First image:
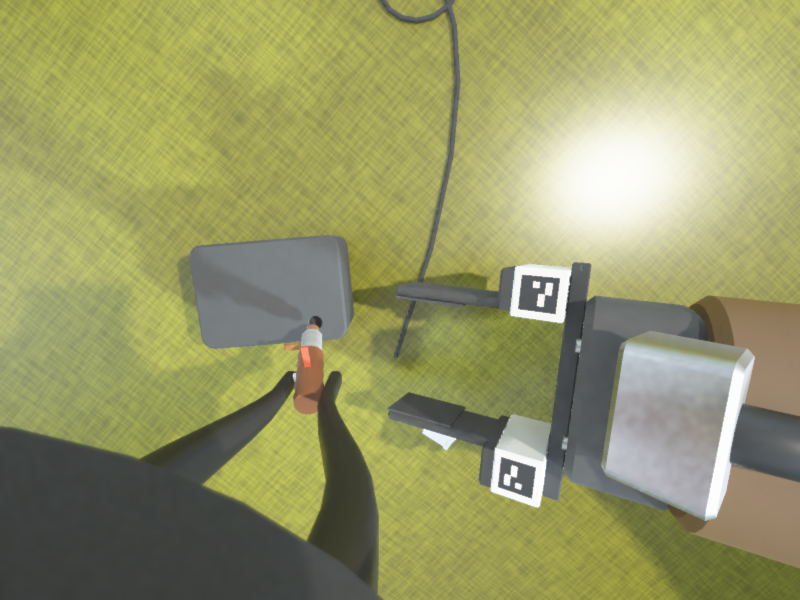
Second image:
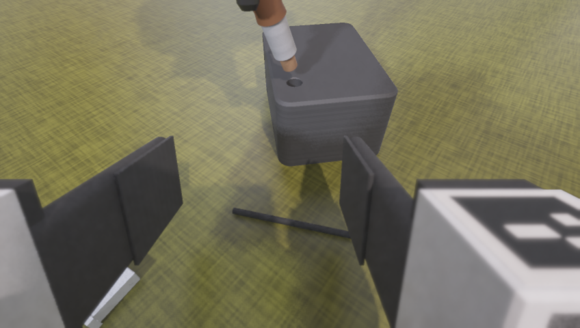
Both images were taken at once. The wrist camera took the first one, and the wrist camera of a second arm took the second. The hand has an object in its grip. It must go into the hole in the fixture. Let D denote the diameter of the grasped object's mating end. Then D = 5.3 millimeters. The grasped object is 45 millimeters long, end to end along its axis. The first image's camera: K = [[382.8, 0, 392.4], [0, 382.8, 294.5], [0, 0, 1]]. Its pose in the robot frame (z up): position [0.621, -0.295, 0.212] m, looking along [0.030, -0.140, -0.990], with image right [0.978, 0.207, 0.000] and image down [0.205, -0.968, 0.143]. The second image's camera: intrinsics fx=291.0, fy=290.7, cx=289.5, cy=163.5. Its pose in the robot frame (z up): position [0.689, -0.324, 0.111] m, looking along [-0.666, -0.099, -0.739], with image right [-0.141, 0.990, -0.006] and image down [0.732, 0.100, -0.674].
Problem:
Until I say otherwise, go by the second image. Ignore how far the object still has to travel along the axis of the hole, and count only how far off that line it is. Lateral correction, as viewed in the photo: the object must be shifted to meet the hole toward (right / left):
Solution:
Right

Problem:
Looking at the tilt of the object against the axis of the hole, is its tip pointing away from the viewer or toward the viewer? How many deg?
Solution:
11° away

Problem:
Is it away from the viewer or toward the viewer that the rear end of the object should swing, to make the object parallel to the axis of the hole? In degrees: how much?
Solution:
11° away

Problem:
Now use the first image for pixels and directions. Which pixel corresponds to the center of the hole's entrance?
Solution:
(315, 322)

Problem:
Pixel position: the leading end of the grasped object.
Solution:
(312, 329)

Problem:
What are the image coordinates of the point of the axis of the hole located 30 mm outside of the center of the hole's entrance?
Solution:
(298, 341)

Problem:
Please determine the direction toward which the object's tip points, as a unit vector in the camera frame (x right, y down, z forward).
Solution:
[-0.16, -0.43, 0.89]

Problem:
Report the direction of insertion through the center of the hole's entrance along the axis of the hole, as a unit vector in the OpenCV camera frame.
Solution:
[0.00, -0.14, 0.99]

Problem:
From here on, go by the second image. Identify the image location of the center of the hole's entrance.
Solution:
(294, 82)

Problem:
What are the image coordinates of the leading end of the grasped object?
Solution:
(290, 66)

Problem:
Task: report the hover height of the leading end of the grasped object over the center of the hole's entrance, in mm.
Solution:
6

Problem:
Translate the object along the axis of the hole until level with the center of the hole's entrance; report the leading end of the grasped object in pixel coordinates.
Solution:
(290, 82)

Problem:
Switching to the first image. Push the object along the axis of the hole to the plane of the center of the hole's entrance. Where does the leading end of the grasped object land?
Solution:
(315, 326)
